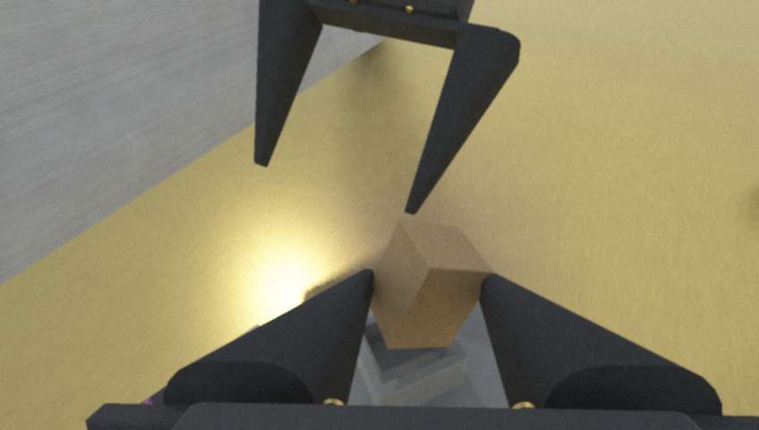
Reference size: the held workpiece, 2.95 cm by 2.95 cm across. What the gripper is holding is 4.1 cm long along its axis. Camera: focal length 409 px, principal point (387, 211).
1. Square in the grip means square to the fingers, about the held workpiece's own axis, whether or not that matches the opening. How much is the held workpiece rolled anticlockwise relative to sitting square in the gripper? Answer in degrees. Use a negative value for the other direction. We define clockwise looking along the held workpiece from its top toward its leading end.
25.2
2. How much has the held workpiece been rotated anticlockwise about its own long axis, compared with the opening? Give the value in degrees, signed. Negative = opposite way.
-4.2
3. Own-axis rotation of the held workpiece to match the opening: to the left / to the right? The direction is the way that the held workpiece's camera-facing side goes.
right
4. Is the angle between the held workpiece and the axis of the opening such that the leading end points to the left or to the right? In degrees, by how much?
left, 24.3°
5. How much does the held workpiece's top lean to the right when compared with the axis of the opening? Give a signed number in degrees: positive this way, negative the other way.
24.3
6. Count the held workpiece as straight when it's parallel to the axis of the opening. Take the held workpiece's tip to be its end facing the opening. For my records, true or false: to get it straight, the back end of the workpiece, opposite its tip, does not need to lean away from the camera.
True
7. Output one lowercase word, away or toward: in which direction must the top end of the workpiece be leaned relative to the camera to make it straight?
toward
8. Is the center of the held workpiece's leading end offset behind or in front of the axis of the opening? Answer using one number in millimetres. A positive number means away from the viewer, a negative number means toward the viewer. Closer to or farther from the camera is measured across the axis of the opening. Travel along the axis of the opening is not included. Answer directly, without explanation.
-3.5
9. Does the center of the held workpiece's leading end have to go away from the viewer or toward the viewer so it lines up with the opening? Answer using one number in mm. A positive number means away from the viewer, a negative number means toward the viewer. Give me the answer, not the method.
3.5
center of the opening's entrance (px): (403, 337)
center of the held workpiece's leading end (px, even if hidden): (405, 320)
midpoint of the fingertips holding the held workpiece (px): (424, 278)
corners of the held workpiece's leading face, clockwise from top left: (366, 296), (420, 297), (447, 346), (388, 348)
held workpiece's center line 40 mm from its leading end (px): (444, 247)
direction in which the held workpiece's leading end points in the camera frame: [-0.36, 0.82, 0.44]
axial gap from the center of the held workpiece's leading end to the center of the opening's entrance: 17.4 mm
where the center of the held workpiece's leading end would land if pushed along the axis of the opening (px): (407, 344)
